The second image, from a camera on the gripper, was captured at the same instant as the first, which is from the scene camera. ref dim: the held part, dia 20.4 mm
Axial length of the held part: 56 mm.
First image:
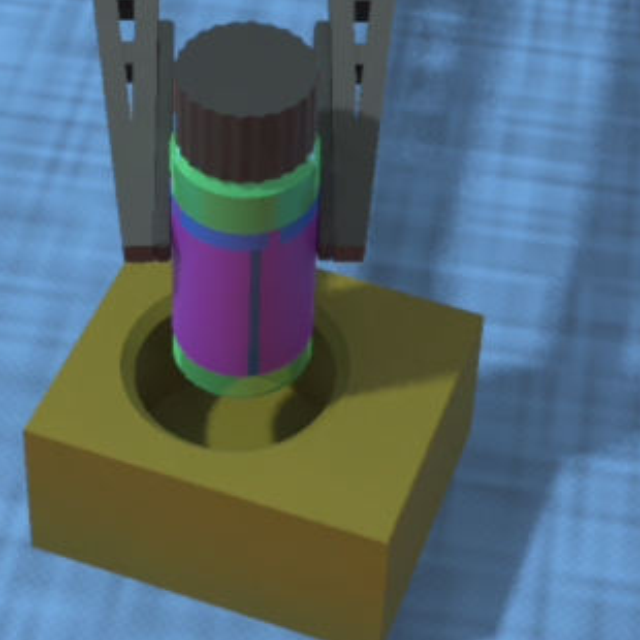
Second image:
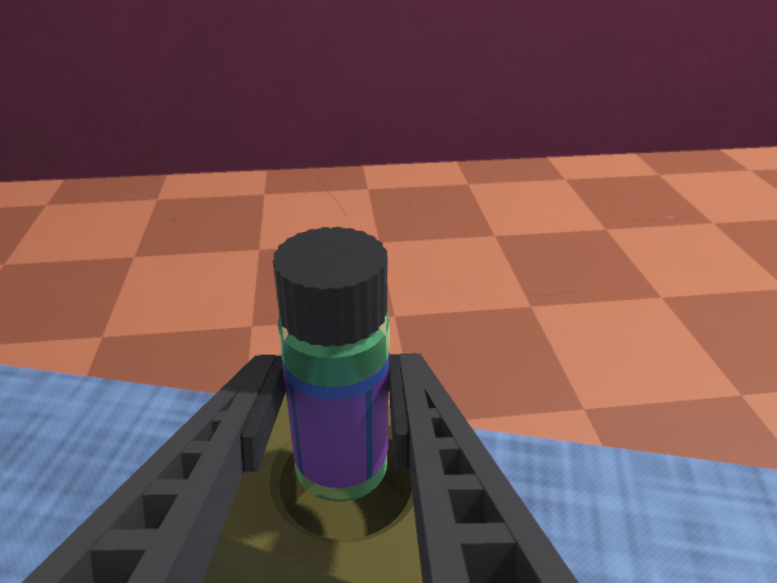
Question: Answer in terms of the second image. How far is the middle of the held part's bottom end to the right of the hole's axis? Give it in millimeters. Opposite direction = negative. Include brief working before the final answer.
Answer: Bottom at (341, 467), hole at (346, 472)
Gap along the axis ≈ 1.9 mm
Pushed straight in, it lands at (342, 472)
Its miss has a component of 4.3 px to the left
Scale that way ≈ 4.44 px/mm
Offset = 4.3 / 4.44 = 1.0 mm
=> -1.0
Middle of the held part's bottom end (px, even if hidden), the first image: (242, 353)
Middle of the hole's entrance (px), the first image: (235, 362)
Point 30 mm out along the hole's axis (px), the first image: (238, 219)
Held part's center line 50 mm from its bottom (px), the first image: (246, 104)
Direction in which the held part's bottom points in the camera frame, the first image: [-0.05, 0.76, 0.64]
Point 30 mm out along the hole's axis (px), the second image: (341, 376)
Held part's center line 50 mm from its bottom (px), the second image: (332, 286)
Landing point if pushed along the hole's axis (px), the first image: (242, 362)
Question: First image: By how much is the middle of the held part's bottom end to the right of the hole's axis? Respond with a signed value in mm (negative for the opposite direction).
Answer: 1.0
